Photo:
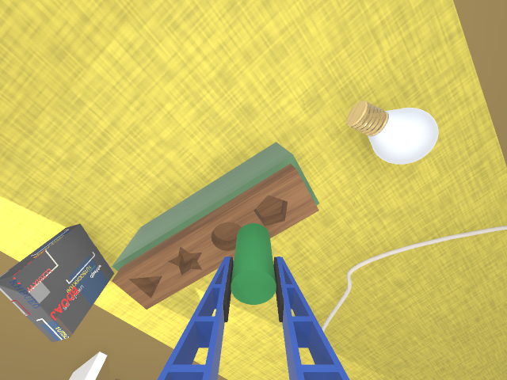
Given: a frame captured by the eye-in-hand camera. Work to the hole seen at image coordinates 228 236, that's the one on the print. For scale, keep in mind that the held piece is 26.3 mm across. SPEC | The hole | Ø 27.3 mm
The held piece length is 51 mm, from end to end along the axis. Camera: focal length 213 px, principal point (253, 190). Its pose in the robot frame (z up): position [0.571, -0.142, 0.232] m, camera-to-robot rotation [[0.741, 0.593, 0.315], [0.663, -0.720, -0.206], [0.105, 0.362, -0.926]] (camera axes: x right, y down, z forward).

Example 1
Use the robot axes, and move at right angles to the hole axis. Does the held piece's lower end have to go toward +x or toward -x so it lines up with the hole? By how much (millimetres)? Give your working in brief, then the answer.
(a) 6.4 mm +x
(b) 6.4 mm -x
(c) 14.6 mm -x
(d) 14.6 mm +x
Move to the right ≈ -20.1 mm, along [0.71, 0.70, 0.00]
Move away from the viewer ≈ -0.4 mm, along [0.70, -0.71, 0.00]
x: -20.1 × 0.71 + -0.4 × 0.7 = -14.6 mm
So: c

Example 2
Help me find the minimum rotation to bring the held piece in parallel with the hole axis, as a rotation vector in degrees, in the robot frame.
[-4, 5, 0]

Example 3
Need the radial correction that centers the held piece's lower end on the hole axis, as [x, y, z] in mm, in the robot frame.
[-14.5, -13.9, 0.0]

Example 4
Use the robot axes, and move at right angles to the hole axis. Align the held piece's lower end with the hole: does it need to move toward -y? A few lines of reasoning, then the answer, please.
Move to the right ≈ -20.1 mm, along [0.71, 0.70, 0.00]
Move away from the viewer ≈ -0.4 mm, along [0.70, -0.71, 0.00]
y: -20.1 × 0.7 + -0.4 × -0.71 = -13.8 mm
So: Yes

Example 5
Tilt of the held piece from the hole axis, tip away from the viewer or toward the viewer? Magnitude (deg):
Away, 1°

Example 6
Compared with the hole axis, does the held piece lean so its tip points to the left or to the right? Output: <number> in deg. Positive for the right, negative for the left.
6

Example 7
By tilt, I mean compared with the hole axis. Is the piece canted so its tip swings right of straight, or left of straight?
Right
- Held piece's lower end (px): (253, 237)
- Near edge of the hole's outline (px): (226, 222)
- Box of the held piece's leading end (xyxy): [237, 223, 269, 251]
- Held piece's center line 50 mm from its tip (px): (253, 286)
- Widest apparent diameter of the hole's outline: 34 px
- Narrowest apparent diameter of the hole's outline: 28 px
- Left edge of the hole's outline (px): (211, 238)
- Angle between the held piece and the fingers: 0°
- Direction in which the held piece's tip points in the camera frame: [0.00, -0.36, 0.93]
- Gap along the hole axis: 4.3 mm
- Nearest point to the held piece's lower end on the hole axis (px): (228, 239)
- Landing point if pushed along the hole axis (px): (252, 234)
